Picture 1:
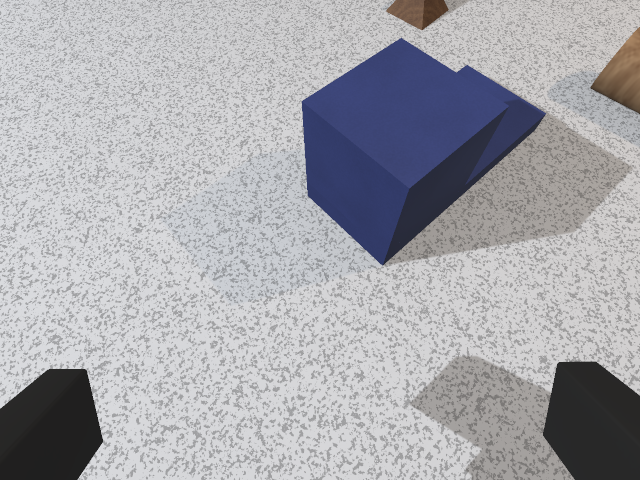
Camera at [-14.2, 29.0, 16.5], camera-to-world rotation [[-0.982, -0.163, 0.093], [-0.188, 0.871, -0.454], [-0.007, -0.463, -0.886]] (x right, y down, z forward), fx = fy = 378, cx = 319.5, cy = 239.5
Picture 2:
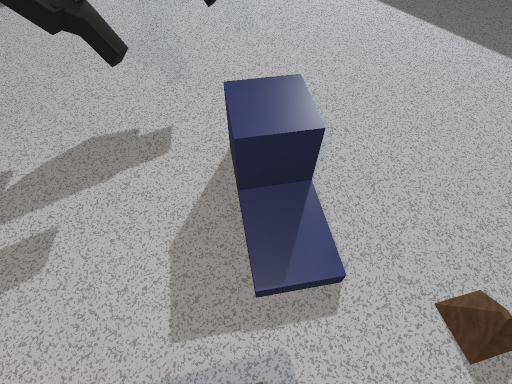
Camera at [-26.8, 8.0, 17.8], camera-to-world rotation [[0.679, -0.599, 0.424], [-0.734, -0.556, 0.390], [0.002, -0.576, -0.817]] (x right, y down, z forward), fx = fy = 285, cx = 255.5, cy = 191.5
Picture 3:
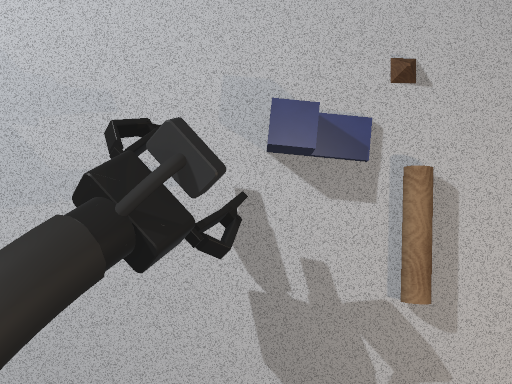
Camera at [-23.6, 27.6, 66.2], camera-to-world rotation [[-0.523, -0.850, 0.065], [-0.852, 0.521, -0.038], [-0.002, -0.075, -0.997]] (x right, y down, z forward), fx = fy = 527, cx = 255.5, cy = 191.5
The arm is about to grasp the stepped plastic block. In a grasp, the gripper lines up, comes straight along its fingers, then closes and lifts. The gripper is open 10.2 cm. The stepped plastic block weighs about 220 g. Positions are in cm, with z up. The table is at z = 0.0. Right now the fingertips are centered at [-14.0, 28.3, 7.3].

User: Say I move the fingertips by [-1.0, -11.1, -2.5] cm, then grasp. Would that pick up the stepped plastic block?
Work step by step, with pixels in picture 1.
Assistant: Open fingertips: [272, 127] and [518, 124]
Their height above the table: 4.8 cm
Way in: clear.
The fingers overlap it by 3.1 cm from their tips.
Width at the pads: 7.6 cm
Once gripped, the pads press on it head-on.
Weight: about 220 g
Center of mass: [408, 150]
The pads can hold that.
Answer: Yes.

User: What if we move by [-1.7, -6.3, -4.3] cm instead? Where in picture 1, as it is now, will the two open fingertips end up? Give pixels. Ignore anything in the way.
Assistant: [264, 254] and [522, 250]

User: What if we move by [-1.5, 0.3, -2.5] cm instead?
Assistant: [190, 438] and [559, 433]
